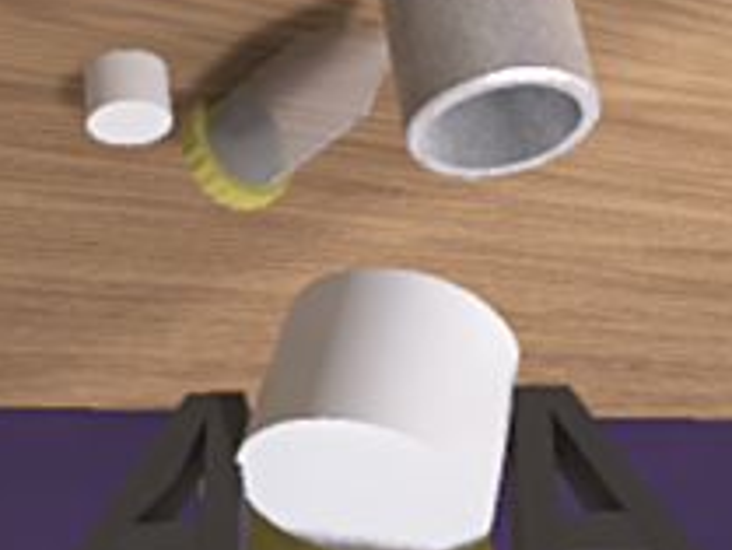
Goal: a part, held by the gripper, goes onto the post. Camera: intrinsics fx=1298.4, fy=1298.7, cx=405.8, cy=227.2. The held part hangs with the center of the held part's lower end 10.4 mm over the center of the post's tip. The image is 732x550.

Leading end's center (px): (401, 343)
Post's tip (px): (503, 129)
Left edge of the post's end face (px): (406, 148)
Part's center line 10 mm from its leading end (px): (374, 449)
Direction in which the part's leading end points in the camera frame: [0.20, -0.72, 0.66]
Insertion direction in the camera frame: [-0.16, -0.89, 0.43]
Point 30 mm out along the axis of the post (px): (593, 530)
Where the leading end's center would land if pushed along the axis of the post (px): (381, 226)
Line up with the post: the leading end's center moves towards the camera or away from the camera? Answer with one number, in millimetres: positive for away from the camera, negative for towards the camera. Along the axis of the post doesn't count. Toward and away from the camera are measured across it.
-12.2
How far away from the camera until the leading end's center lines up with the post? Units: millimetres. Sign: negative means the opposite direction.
-12.2
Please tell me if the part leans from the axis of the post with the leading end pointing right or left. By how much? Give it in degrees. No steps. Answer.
18° right
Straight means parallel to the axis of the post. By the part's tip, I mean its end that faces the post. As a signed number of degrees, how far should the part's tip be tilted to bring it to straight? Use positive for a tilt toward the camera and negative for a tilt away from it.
+19°
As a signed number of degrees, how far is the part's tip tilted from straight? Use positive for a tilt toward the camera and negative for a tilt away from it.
-19°
